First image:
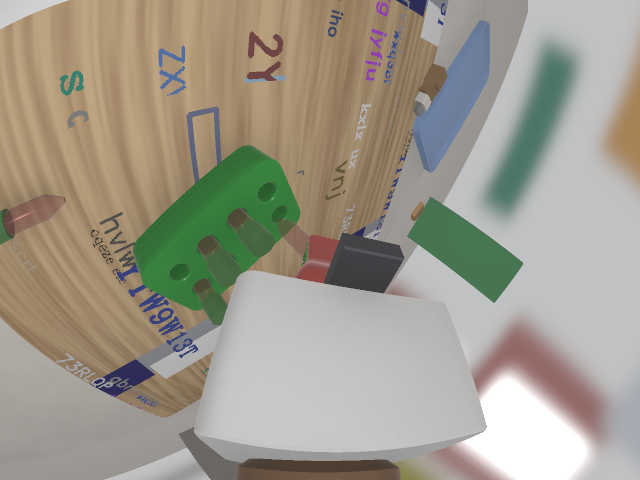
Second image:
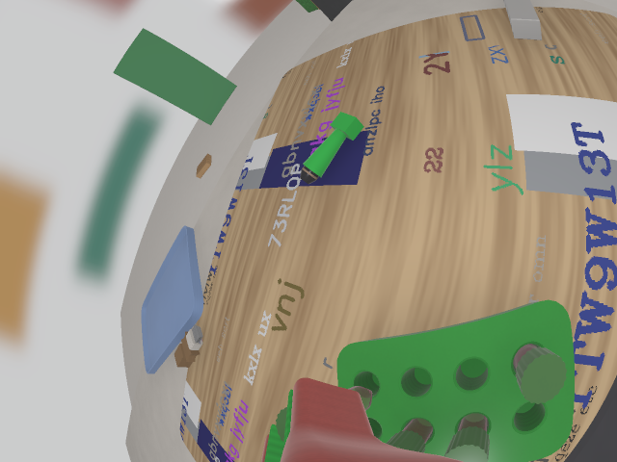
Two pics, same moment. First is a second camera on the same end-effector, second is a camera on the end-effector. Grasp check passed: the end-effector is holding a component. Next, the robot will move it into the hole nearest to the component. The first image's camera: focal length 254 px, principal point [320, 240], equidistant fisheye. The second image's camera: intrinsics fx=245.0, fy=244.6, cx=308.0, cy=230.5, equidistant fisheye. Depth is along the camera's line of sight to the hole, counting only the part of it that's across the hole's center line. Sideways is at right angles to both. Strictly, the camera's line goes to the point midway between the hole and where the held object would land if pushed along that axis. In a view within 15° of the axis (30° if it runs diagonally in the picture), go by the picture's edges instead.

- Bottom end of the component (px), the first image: [278, 219]
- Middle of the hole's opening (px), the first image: [280, 215]
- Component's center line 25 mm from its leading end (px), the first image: [304, 245]
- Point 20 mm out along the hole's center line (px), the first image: [301, 233]
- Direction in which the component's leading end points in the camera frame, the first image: [-0.65, -0.59, 0.47]
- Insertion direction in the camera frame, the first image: [-0.68, -0.57, 0.47]
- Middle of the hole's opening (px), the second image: [365, 385]
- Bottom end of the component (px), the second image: [369, 392]
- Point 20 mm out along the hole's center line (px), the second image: [338, 397]
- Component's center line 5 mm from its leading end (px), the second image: [363, 396]
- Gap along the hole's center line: 3.5 mm
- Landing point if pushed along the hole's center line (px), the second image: [373, 390]
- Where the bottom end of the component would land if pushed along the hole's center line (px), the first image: [274, 216]
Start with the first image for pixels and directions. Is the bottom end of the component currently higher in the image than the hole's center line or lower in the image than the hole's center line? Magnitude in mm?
Lower, 2.9 mm
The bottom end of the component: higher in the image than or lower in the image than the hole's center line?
Lower
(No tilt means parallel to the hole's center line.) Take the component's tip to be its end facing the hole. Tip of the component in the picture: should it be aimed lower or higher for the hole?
lower
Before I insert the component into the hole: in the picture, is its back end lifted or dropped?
Dropped
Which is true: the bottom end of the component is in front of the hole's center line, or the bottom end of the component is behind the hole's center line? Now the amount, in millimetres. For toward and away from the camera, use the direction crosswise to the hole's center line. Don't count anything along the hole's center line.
In front, 3.1 mm
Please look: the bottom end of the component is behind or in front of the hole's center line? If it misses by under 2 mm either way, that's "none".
In front
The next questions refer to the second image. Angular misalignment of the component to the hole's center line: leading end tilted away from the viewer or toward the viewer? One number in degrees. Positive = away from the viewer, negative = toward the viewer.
2.0
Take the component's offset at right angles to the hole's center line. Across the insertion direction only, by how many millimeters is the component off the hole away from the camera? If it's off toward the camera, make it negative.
-2.0 mm
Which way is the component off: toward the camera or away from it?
Toward the camera, 2.0 mm.
